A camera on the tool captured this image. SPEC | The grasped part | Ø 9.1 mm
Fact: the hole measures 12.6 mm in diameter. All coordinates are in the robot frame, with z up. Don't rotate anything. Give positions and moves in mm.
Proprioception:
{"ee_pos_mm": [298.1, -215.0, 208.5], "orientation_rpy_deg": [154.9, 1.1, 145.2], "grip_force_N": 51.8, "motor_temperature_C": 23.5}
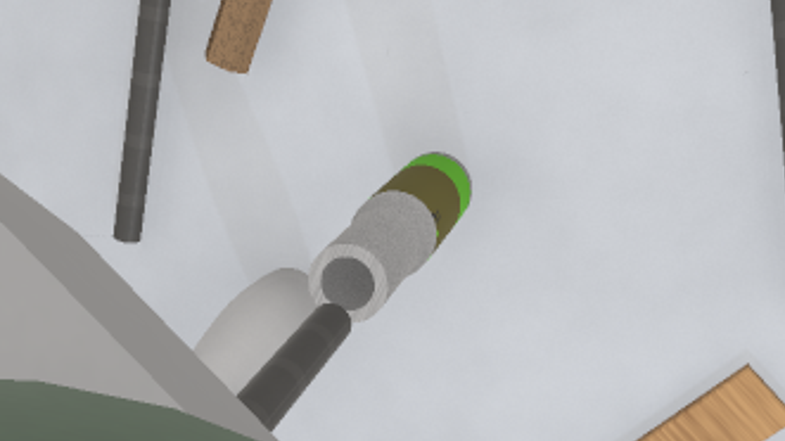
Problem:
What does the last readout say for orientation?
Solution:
[154.9, 1.1, 145.2]
